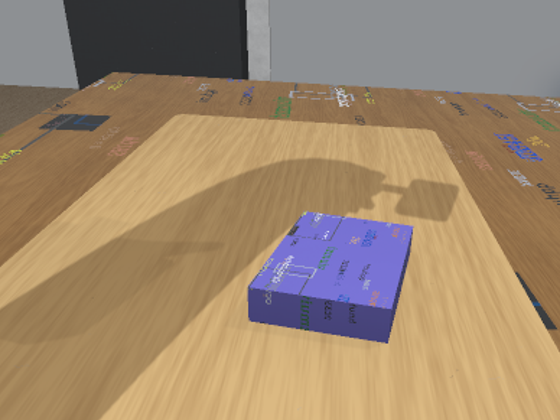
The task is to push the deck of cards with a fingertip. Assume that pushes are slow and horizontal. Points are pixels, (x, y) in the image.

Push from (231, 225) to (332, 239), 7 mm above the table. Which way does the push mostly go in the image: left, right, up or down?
right

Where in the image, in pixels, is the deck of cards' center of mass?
(340, 268)

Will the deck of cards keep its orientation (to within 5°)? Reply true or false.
false
